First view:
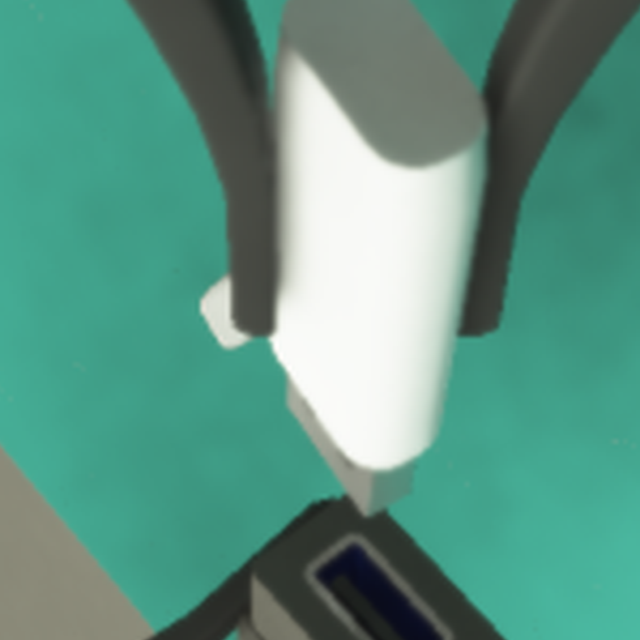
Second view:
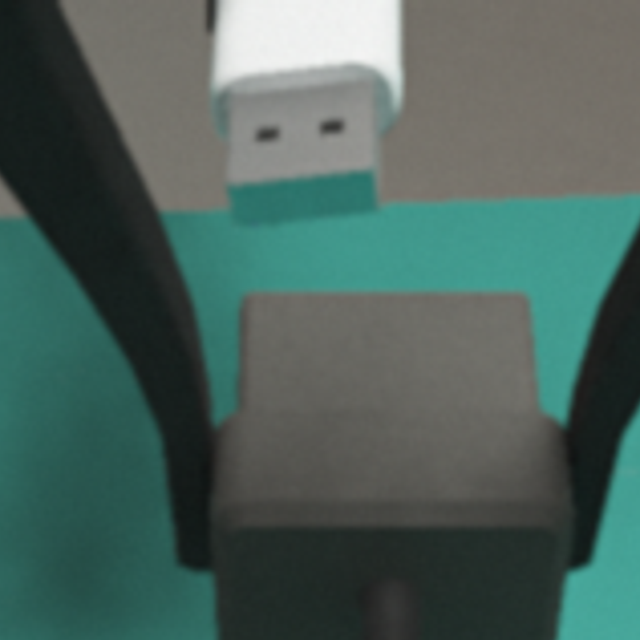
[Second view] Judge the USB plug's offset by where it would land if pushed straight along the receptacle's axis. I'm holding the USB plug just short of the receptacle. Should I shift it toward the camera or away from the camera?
I should shift it toward the camera.
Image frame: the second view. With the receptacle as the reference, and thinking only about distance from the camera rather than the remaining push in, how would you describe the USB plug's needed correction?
Closer to the camera
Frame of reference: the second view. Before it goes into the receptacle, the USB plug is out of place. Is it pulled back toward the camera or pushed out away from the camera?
Pushed out
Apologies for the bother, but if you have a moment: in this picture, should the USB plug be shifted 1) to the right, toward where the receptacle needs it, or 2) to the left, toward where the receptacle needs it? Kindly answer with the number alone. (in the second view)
1
